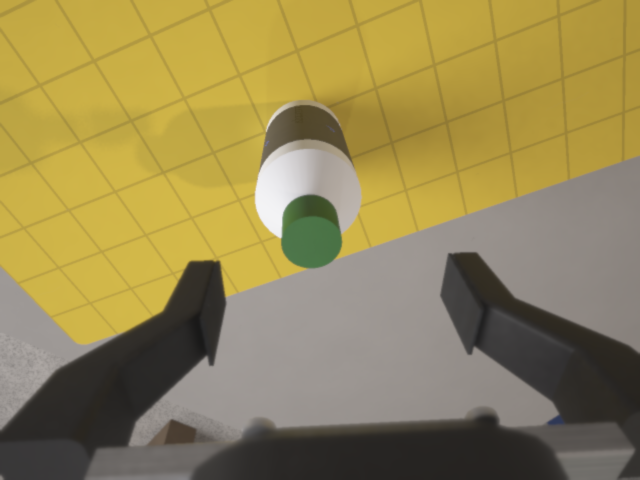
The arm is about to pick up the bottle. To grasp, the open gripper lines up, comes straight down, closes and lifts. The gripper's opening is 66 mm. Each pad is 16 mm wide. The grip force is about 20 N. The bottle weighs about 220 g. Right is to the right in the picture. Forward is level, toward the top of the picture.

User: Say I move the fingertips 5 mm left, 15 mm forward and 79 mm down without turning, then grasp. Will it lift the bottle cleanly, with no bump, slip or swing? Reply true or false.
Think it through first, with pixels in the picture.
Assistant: Open fingertips: (233, 144) and (384, 141)
Their height above the table: 133 mm
Way in: clear.
Between the pads: nothing. They close 19 mm to the side of it.
Answer: false

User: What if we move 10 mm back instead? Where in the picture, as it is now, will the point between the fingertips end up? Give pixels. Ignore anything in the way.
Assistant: (334, 304)

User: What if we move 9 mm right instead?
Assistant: (363, 277)

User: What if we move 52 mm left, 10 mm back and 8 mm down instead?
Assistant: (170, 293)

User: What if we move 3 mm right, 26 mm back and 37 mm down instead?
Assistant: (332, 275)
